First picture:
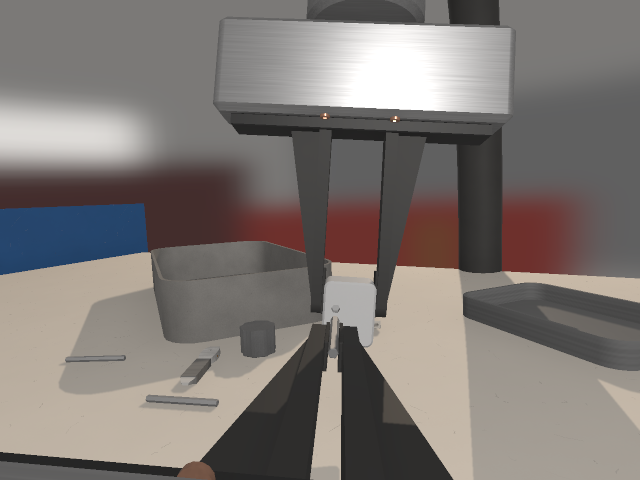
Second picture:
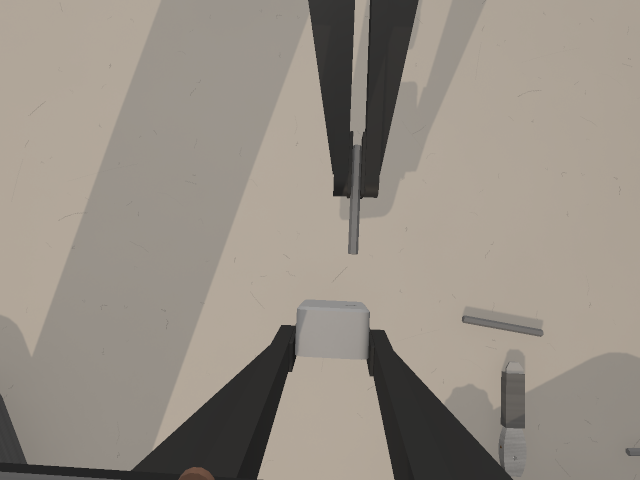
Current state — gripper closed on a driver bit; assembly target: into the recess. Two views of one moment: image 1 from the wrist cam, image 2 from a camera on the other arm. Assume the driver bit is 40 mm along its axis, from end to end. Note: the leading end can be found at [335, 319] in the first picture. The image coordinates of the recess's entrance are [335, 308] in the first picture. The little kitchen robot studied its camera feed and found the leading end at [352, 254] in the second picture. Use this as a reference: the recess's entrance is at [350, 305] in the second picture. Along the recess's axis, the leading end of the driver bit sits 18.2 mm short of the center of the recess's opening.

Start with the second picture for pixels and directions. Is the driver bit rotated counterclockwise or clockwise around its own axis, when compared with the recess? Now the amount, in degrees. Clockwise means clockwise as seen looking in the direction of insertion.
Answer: Can't tell exactly from this view: probably between 26° clockwise and 5° counterclockwise. A closer look or another angle would help.
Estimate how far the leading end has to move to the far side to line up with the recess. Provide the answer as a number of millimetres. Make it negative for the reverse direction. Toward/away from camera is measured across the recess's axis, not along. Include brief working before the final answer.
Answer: The second picture: leading end at [352, 254], recess at [350, 305]
The first picture: leading end at [335, 319], recess at [335, 308]
Let g be the gap along the axis, d the offset away from the second picture's camera, and s the offset to the right in the second picture
s ≈ 0.0 mm
In the second picture it looks 18.1 mm out along the axis: 1.0 g + 0.09 d = 18.1
In the first picture it looks 4.5 mm out along the axis: 0.25 g + 0.97 d - 0.04 s = 4.5
Solving: g = 18.1 mm, d = 0.0 mm
So: 0.0
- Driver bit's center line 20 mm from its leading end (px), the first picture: [334, 334]
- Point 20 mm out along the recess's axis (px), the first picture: [334, 320]
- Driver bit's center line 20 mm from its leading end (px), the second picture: [355, 198]
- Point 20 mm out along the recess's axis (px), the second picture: [353, 249]
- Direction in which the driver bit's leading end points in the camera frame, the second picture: [-0.04, 1.00, -0.06]
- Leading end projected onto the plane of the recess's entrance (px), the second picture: [350, 305]
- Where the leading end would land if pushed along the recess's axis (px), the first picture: [335, 308]
